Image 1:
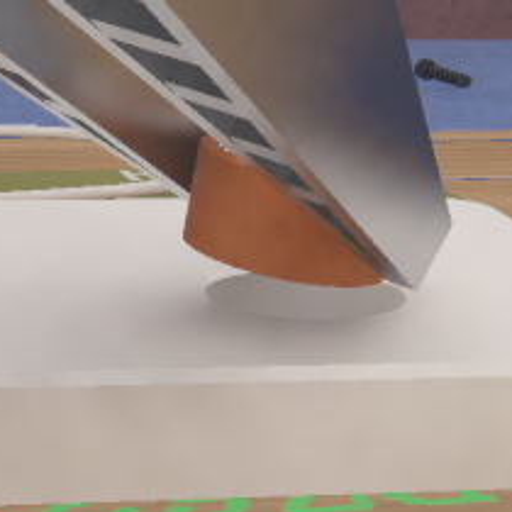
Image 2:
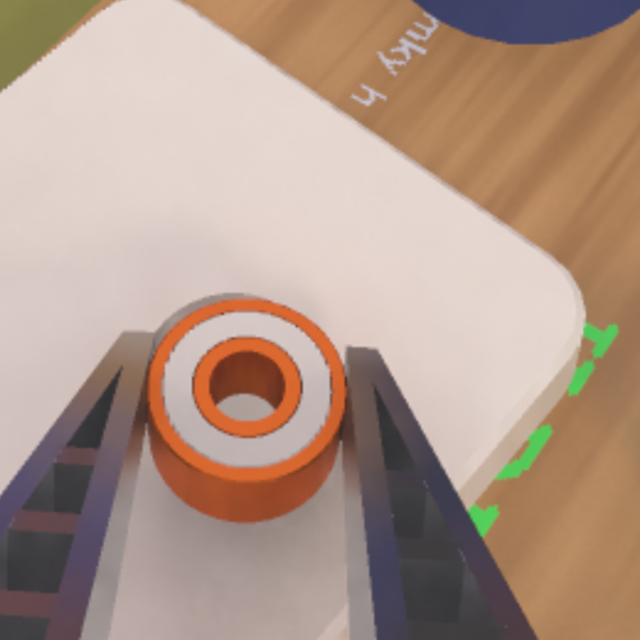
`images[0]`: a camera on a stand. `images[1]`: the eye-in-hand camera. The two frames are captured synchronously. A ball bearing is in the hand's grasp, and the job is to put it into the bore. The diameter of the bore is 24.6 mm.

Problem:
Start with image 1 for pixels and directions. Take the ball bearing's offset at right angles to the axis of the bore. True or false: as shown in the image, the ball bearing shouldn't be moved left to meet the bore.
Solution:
True
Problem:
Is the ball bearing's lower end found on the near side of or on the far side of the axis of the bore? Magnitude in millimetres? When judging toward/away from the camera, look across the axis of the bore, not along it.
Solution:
Near side, 10.2 mm
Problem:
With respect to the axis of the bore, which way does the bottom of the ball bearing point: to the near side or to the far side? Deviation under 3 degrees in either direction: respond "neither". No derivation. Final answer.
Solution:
neither
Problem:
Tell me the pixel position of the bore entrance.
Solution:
(305, 293)
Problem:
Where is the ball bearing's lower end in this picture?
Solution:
(284, 254)
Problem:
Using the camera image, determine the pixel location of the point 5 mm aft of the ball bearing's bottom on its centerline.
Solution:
(293, 211)
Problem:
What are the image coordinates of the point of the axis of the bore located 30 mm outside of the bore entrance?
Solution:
(320, 36)
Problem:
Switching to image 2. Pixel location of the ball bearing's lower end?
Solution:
(244, 427)
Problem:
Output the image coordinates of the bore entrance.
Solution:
(227, 375)
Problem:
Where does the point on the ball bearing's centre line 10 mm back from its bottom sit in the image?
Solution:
(246, 389)
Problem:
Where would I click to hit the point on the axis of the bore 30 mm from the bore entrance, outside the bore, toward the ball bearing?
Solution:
(194, 267)
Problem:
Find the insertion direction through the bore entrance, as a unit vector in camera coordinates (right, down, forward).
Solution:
[0.11, 0.62, 0.78]
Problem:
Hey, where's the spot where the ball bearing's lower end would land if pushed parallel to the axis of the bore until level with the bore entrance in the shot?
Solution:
(250, 448)
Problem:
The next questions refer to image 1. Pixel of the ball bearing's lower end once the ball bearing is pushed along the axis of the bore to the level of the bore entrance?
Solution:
(281, 313)
